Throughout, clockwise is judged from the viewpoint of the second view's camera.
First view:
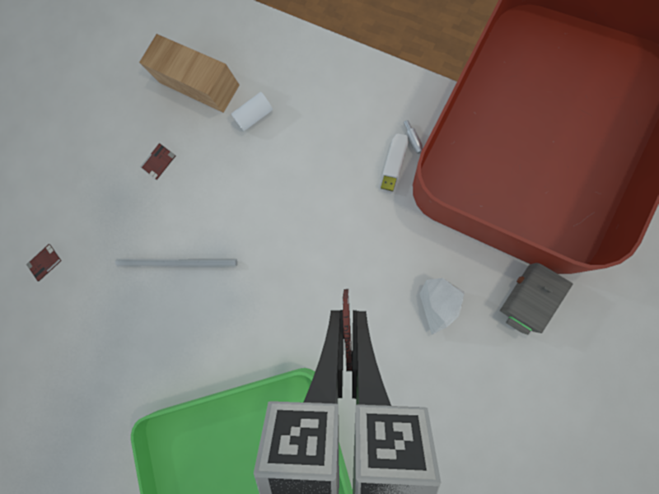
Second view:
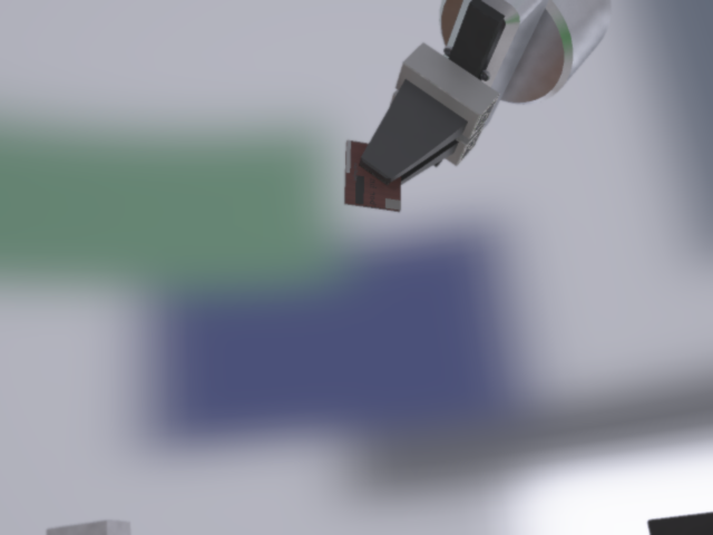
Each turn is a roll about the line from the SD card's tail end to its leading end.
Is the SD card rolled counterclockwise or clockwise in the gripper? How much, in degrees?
4° clockwise

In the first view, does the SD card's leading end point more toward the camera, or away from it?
Away

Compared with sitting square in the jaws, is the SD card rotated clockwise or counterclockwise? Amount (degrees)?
4° clockwise
